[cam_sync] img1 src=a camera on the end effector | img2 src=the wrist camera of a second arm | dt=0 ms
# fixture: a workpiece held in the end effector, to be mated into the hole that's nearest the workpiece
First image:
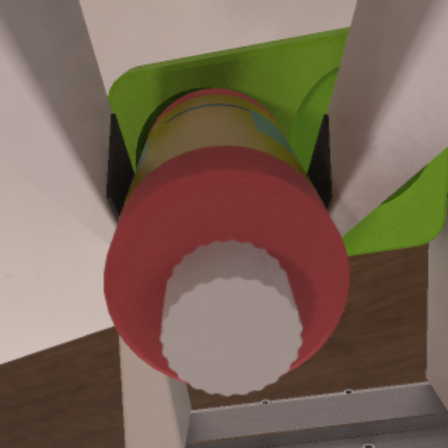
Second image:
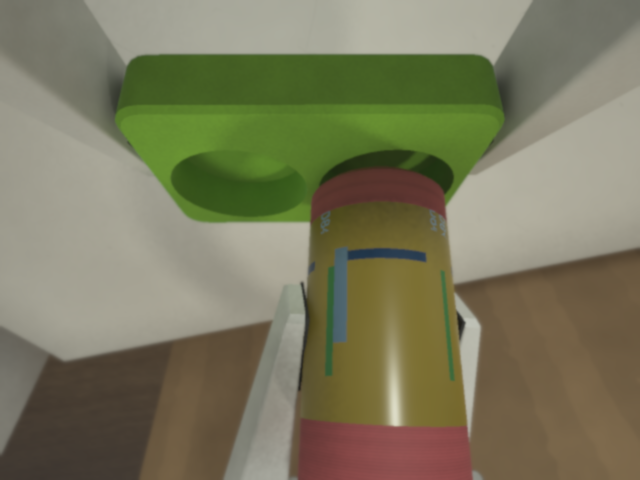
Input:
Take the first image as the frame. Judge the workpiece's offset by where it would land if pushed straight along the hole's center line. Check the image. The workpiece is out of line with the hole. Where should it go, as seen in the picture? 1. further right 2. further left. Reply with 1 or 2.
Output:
2
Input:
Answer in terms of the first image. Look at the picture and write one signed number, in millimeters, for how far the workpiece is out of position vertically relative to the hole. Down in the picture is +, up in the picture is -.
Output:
-1.1 mm
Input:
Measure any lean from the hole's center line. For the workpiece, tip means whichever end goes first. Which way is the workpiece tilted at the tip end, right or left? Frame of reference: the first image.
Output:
Left
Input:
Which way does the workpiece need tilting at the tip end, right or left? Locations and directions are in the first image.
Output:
Right
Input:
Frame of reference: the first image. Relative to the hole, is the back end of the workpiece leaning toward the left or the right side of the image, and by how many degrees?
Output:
Toward the right side, 2 degrees
